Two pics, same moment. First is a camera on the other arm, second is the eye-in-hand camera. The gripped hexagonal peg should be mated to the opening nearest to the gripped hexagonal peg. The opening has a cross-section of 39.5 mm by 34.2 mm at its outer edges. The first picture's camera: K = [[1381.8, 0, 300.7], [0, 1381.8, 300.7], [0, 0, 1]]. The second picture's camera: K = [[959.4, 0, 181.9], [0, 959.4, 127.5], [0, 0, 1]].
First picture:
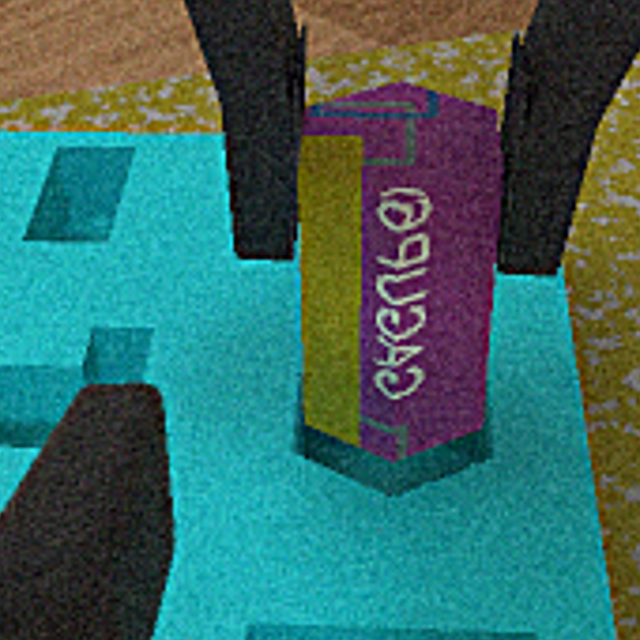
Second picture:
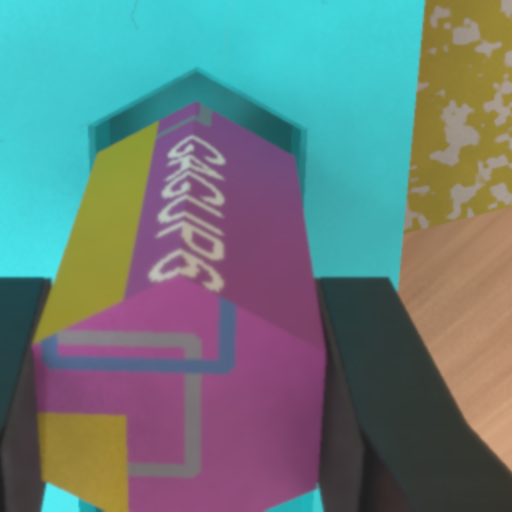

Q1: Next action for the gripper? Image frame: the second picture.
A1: It's lined up and straight, so slide it straight in.

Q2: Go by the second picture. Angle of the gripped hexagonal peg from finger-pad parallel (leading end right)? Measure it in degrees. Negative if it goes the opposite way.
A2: 3
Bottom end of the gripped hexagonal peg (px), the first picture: [393, 391]
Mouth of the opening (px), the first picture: [392, 415]
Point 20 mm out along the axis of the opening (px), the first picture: [395, 332]
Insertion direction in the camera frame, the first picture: [0.02, 0.79, 0.62]
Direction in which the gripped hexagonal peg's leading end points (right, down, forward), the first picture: [0.02, 0.79, 0.62]
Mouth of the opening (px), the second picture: [196, 184]
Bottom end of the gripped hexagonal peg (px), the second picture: [195, 206]
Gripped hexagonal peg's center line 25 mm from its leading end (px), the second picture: [189, 285]
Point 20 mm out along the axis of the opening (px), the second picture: [192, 240]
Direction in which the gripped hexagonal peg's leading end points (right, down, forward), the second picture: [0.05, -0.36, 0.93]
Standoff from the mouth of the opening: 7 mm
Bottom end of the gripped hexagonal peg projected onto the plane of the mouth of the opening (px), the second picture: [196, 189]
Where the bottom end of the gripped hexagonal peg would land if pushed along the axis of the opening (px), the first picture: [392, 418]
